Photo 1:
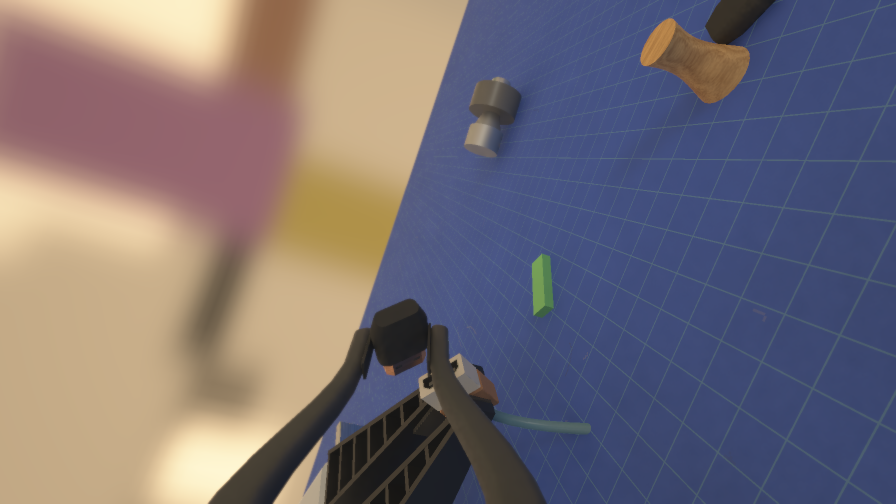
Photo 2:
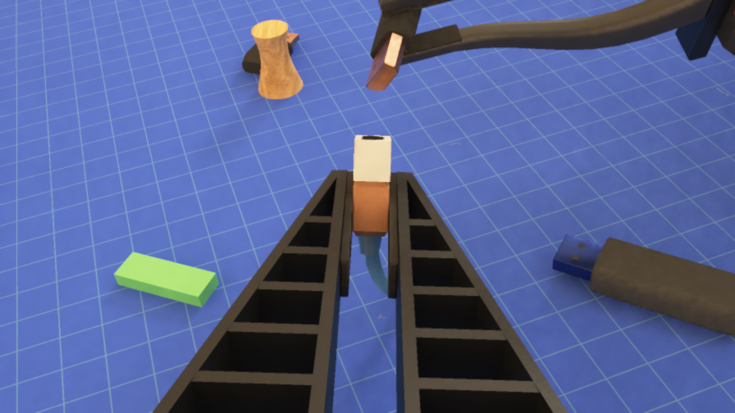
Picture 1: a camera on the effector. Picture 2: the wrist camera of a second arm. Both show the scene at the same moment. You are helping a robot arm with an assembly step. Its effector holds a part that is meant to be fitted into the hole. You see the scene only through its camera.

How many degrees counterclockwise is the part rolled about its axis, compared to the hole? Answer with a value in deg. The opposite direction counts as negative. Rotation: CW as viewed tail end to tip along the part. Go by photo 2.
16
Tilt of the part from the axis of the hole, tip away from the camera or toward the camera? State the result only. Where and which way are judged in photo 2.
Toward
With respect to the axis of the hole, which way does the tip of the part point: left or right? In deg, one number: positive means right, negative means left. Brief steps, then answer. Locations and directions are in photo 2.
Tip at [382, 78]
10 mm back along its center line: [391, 45]
If it were straight, that would be at [384, 37]
The difference has a component of 8.1 px right
At about 4.03 px/mm, that's 8.1 / 4.03 = 2.0 mm
Its tail end leans asin(2.0 / 10) = 12° that way, so its tip points left
Answer: -12
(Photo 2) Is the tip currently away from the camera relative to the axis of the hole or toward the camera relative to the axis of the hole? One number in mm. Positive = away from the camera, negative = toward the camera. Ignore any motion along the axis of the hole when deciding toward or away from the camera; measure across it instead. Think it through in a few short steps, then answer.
Photo 2: tip at [382, 78], hole at [373, 138]
Photo 1: tip at [406, 363], hole at [440, 375]
Let g be the gap along the axis, d the offset away from photo 2's camera, and s the offset to the right in photo 2
s ≈ 2.0 mm
In photo 2 it looks 14.6 mm out along the axis: 1.0 g + 0.07 d = 14.6
In photo 1 it looks 4.0 mm across the axis (down is positive): -0.85 d + 0.52 s = 4.0
Solving: g = 14.8 mm, d = -3.5 mm
Answer: -3.5
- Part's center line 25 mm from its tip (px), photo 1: [397, 319]
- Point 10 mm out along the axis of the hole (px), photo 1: [423, 361]
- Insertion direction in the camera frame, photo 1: [0.57, 0.62, 0.53]
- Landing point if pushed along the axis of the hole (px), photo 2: [380, 139]
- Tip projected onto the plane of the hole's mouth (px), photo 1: [433, 385]
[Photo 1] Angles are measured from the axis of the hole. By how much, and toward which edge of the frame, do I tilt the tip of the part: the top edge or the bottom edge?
19° toward the top edge
